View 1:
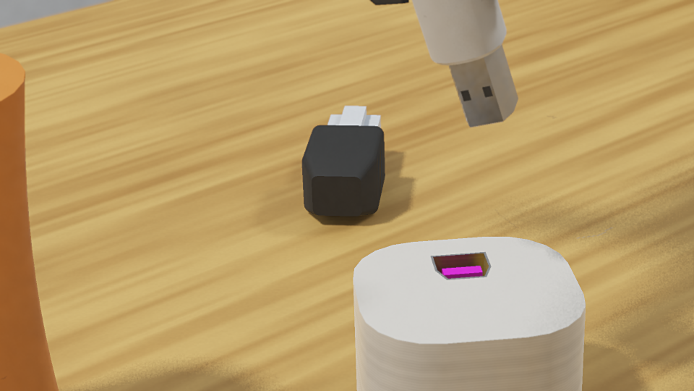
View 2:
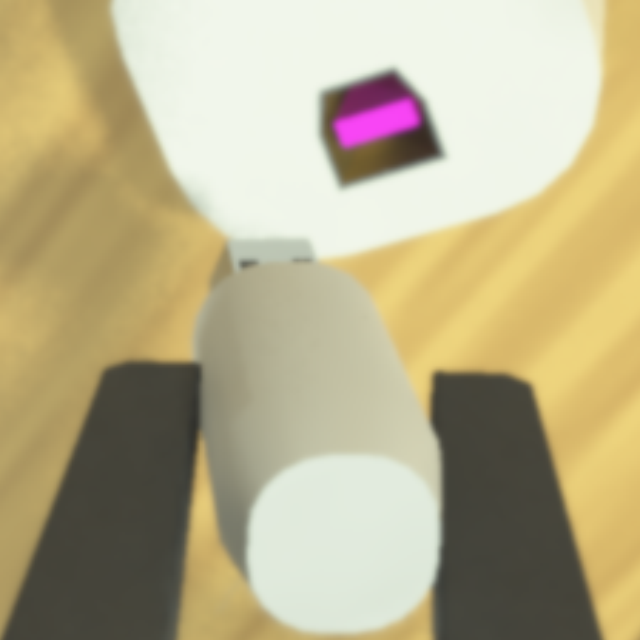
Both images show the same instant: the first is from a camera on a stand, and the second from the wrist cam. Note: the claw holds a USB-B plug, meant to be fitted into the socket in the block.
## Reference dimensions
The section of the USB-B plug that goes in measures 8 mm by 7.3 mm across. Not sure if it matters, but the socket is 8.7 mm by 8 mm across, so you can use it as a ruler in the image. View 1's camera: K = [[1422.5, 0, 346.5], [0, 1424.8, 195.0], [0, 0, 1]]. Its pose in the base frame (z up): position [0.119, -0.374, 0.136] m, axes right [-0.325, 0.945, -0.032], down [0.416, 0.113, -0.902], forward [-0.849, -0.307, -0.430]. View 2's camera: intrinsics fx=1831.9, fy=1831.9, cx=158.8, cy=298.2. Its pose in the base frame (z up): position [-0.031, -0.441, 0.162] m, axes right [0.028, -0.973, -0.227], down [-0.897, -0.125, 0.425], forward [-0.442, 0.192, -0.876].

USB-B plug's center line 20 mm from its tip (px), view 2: (300, 401)
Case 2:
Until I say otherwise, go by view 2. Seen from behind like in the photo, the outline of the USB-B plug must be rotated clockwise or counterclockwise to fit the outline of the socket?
counterclockwise
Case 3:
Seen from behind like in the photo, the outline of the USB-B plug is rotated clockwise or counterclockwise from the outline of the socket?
clockwise
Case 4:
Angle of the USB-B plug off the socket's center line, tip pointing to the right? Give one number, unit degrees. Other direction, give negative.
-13.0
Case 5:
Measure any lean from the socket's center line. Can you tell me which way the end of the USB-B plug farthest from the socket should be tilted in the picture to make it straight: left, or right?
Left
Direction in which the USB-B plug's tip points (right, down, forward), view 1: [0.32, 0.85, 0.43]
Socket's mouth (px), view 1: (462, 266)
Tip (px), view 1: (491, 114)
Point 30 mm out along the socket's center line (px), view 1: (462, 97)
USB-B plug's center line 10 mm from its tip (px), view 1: (473, 58)
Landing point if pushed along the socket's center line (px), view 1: (489, 262)
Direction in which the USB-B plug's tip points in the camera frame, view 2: [-0.04, -0.34, 0.94]
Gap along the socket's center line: 26.5 mm
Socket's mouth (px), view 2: (375, 126)
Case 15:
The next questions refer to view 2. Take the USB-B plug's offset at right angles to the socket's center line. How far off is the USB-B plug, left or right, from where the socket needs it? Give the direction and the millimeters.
3.1 mm left
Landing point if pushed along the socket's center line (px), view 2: (324, 151)
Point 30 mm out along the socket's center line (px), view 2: (318, 282)
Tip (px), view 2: (266, 287)
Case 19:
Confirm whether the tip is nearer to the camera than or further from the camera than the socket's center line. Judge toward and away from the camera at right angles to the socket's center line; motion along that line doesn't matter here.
Further
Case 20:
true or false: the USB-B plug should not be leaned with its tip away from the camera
true
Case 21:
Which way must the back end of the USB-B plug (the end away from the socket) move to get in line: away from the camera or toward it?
Away from the camera
